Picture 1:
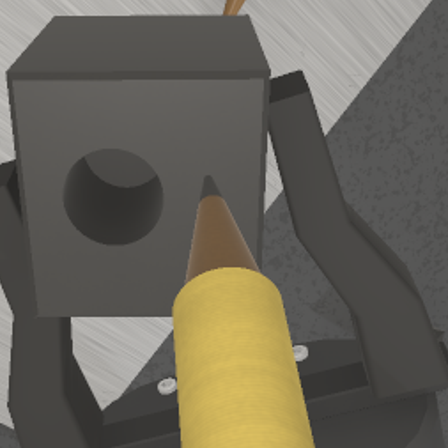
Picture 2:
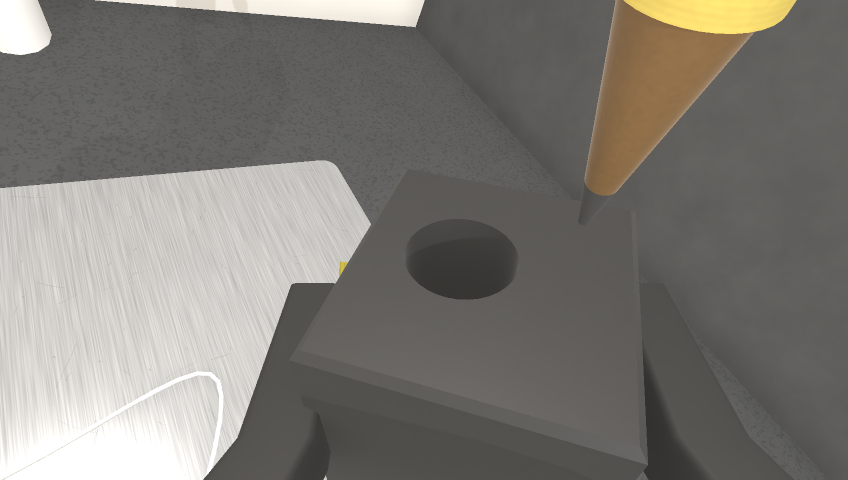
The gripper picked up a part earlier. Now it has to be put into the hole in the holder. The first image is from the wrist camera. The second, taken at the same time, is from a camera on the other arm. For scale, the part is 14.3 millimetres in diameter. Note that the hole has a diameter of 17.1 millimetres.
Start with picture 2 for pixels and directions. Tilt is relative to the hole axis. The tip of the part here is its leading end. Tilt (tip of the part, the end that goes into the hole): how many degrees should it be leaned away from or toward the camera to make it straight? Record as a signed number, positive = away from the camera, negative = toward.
-12°
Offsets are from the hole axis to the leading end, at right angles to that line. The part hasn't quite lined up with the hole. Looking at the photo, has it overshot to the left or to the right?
It has overshot to the right.
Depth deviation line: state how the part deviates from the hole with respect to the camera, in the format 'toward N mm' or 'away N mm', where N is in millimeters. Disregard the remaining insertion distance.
away 5.3 mm
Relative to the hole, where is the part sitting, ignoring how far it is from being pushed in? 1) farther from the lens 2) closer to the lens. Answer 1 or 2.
1
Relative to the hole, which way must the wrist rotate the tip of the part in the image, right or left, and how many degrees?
Right, 3 degrees
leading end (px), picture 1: (208,179)
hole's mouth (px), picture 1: (113,198)
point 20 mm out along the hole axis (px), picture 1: (102,245)
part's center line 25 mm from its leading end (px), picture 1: (222,275)
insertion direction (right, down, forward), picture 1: [0.01, -0.52, 0.85]
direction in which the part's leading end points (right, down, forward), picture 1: [-0.05, -0.69, 0.72]
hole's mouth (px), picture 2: (461,255)
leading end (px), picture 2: (583,221)
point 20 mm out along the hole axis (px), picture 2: (473,136)
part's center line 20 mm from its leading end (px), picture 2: (637,107)
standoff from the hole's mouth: 6.4 mm
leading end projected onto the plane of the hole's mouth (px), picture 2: (572,254)
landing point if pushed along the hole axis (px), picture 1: (207,166)
